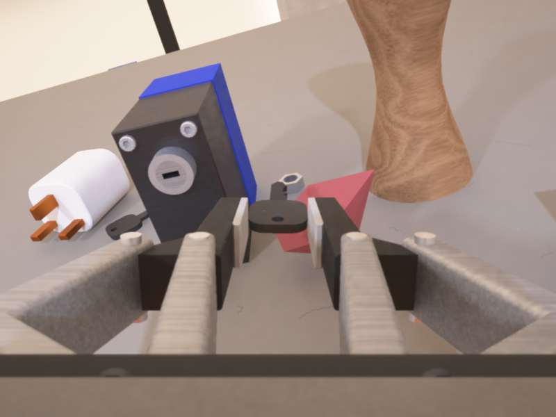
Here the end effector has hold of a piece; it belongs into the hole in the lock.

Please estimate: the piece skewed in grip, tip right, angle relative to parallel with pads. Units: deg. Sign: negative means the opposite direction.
1
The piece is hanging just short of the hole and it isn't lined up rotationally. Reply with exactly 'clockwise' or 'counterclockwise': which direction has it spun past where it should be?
clockwise
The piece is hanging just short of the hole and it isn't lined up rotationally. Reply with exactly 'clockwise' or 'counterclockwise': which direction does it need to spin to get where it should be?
counterclockwise
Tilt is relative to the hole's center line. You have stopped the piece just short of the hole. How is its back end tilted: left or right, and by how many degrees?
Left, 3°
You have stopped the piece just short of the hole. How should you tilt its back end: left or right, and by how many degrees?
Right, 3°
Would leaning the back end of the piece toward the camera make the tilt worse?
Yes
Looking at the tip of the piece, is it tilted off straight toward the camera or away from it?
Away
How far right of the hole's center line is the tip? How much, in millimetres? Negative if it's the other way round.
44
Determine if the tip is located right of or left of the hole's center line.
Right
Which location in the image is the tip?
x=279, y=184
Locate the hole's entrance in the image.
x=170, y=174
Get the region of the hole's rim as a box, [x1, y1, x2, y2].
[161, 170, 180, 179]
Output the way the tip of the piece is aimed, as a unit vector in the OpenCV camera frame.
[0.02, -0.41, 0.91]
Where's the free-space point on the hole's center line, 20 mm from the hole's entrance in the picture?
x=160, y=199
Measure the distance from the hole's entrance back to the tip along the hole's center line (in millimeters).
5
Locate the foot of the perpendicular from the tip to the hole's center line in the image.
x=168, y=180
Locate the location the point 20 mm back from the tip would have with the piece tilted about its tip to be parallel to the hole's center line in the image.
x=280, y=209
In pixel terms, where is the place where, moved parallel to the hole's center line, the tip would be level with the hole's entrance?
x=279, y=178
